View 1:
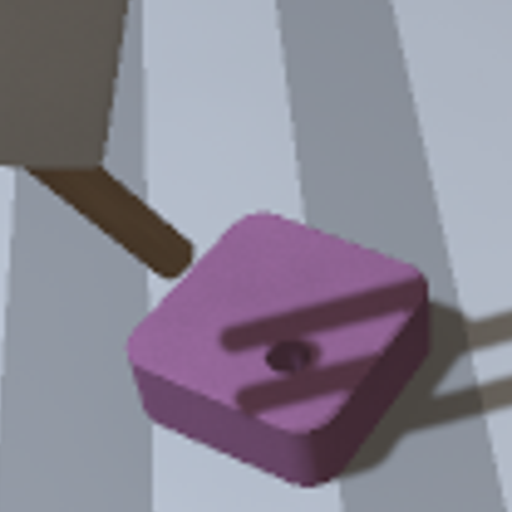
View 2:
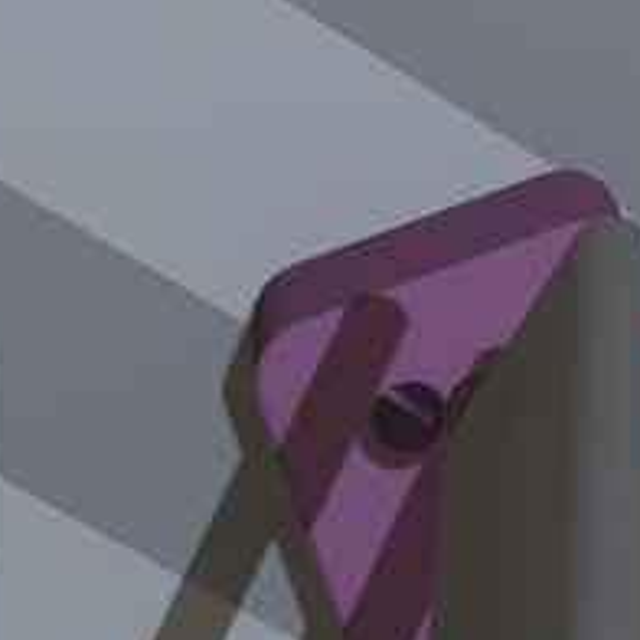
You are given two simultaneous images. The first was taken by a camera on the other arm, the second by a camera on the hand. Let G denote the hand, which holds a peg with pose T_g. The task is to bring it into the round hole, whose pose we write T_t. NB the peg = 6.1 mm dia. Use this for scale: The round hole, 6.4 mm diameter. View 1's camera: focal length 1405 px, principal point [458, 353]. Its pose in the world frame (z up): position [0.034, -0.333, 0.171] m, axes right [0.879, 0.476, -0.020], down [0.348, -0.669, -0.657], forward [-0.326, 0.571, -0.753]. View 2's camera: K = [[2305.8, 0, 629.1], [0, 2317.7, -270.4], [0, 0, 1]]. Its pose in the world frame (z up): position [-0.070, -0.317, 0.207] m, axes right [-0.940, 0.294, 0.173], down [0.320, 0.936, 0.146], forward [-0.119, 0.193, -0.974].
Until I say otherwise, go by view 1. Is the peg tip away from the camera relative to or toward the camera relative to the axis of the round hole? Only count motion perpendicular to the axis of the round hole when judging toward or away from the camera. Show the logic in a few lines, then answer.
View 1: tip at [176, 259], round hole at [288, 355]
View 2: tip at [483, 414], round hole at [410, 419]
Let g be the gap along the axis, d the offset away from view 1's camera, and s the offset to the right in view 1
s ≈ -12.5 mm
In view 1 it looks 14.9 mm out along the axis: 0.67 g + 0.75 d + 0.03 s = 14.9
In view 2 it looks 5.5 mm across the axis (right is positive): 0.78 d - 0.63 s = 5.5
Solving: g = 26.2 mm, d = -3.0 mm
Answer: Toward

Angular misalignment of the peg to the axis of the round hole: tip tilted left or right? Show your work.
Tip at [176, 259]
20 mm back along its center line: [75, 177]
If it were straight, that would be at [147, 143]
The difference has a component of 78.3 px left
At about 8.45 px/mm, that's 78.3 / 8.45 = 9.3 mm
Its tail end leans asin(9.3 / 20) = 28° that way, so its tip points right
Answer: Right

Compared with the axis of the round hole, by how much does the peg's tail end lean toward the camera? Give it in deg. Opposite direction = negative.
3

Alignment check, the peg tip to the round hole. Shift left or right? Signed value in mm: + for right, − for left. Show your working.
Tip at [176, 259], round hole at [288, 355]
Gap along the axis ≈ 26.4 mm
Pushed straight in, it lands at [207, 386]
Its miss has a component of 85.6 px left
Scale that way ≈ 6.87 px/mm
Offset = 85.6 / 6.87 = 12.5 mm
Answer: 12.5

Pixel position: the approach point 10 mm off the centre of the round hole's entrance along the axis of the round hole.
[280, 309]

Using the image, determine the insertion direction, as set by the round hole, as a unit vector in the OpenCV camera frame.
[0.02, 0.66, 0.75]

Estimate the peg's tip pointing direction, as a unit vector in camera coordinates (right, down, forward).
[0.45, 0.45, 0.77]

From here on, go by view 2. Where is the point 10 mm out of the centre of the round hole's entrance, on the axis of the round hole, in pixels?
[419, 471]

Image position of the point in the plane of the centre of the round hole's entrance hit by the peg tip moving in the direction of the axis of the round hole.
[449, 283]
